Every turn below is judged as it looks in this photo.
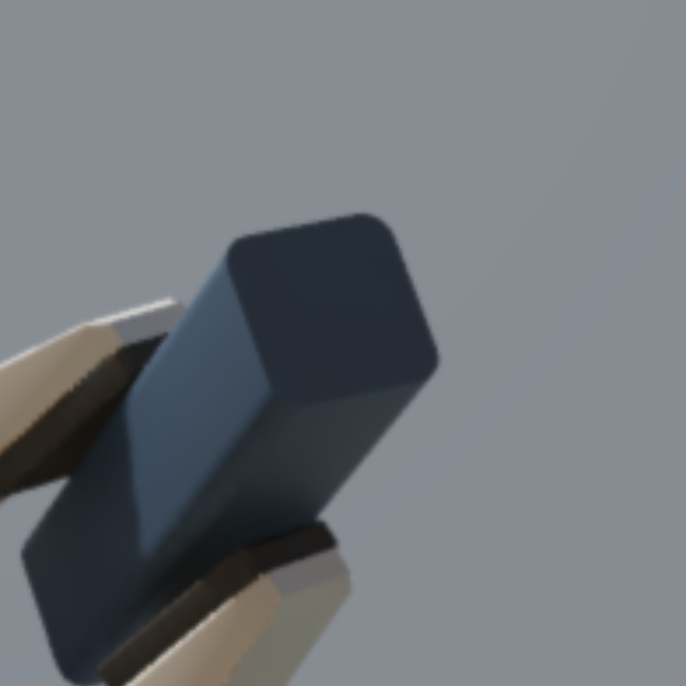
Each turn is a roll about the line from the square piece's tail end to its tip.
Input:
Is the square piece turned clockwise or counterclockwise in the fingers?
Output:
clockwise
